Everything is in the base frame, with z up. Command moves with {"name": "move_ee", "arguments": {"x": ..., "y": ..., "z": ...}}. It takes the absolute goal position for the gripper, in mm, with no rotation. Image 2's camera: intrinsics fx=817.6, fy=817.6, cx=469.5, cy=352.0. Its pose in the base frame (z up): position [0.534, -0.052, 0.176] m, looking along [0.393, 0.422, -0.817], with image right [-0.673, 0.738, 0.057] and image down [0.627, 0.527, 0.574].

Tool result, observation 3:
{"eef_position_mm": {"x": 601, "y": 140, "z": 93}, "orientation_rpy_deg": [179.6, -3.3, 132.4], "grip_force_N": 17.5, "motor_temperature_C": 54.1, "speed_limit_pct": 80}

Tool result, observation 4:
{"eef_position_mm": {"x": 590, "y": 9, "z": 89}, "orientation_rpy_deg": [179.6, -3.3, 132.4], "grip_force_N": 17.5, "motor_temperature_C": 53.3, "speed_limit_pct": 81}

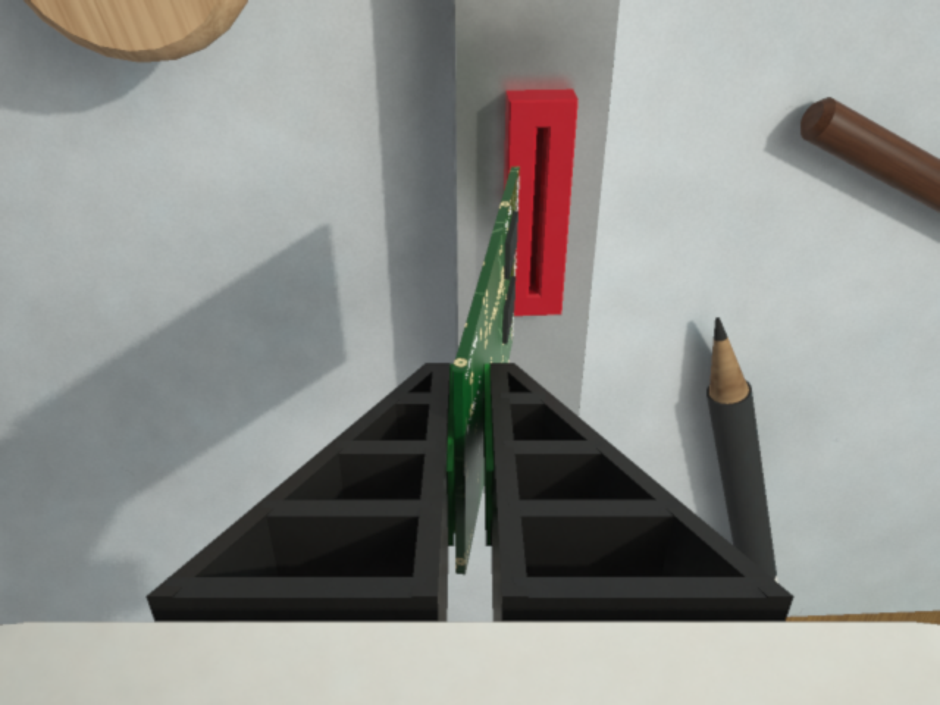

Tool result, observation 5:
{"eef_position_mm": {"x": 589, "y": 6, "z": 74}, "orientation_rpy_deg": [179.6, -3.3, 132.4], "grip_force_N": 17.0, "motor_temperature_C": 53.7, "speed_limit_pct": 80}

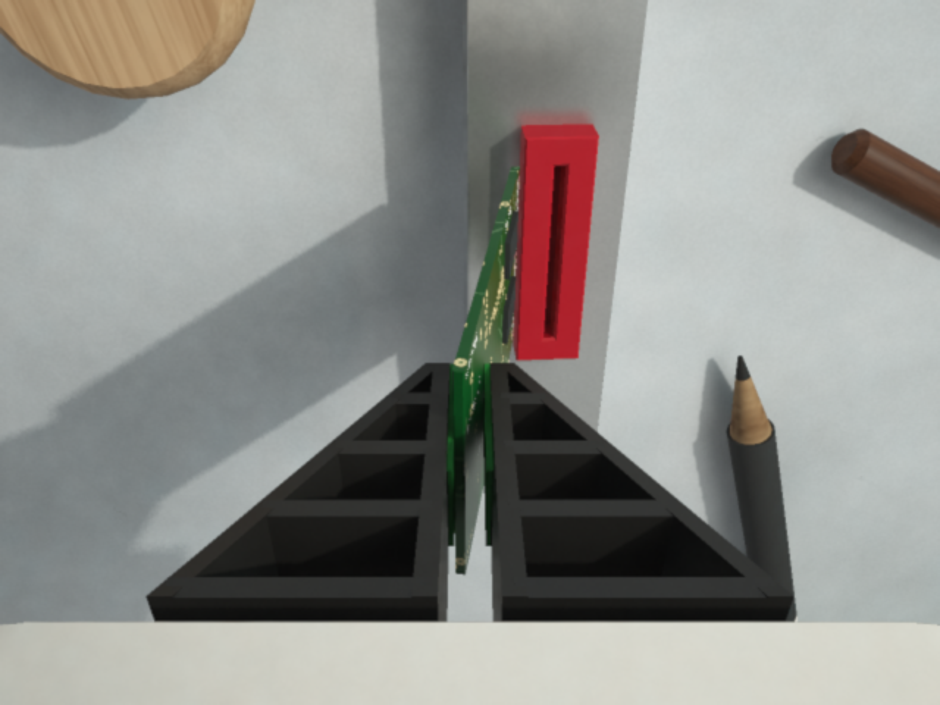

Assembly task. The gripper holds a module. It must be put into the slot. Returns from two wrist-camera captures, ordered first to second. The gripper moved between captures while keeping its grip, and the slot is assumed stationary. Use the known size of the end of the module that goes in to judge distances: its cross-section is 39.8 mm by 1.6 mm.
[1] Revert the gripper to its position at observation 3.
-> {"name": "move_ee", "arguments": {"x": 601, "y": 140, "z": 93}}
